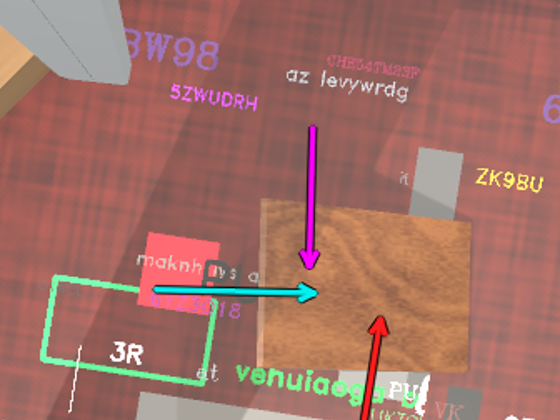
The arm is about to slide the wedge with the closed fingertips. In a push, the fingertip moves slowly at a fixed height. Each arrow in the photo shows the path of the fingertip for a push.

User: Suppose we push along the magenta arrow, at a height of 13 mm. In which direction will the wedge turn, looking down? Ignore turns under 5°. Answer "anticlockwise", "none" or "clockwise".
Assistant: anticlockwise

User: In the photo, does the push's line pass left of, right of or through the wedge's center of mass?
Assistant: Left of it

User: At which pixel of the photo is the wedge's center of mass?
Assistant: (342, 292)
